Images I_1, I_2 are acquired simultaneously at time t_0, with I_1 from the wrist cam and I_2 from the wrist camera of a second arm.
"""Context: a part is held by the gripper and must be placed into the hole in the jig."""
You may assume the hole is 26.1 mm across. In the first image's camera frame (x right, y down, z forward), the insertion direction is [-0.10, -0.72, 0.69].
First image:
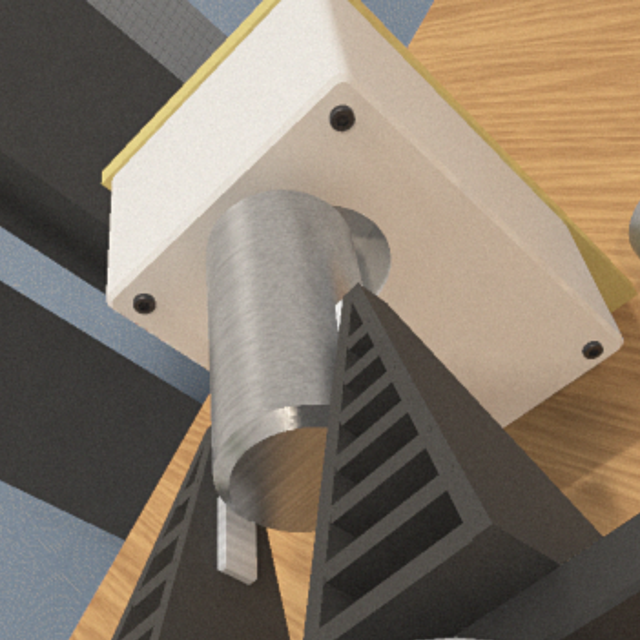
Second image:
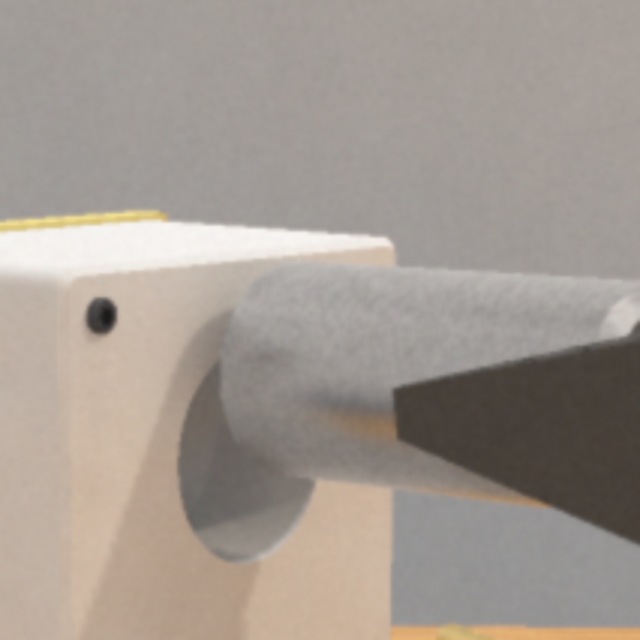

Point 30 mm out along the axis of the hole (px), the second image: (455, 482)

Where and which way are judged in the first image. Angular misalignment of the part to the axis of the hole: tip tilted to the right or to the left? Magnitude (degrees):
1° right
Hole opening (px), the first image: (318, 268)
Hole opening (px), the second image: (251, 454)

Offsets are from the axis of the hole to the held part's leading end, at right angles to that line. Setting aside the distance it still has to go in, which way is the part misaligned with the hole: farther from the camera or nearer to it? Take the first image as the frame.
Nearer
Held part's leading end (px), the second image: (278, 367)

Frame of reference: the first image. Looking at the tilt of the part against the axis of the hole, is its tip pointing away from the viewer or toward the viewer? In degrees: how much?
0°
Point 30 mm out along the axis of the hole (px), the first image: (340, 383)
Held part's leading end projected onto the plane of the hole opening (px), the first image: (277, 234)
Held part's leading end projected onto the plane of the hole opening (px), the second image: (253, 364)
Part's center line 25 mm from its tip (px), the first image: (290, 344)
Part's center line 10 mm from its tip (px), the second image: (345, 373)
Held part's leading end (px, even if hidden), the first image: (279, 247)
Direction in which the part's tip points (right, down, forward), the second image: [-0.76, -0.13, 0.64]
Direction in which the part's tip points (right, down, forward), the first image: [-0.09, -0.71, 0.69]

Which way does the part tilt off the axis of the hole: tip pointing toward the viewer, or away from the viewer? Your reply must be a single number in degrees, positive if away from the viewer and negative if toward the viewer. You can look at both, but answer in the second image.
1

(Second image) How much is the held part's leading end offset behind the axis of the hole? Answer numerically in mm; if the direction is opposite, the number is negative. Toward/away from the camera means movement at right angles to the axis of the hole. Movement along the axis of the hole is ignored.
-1.7
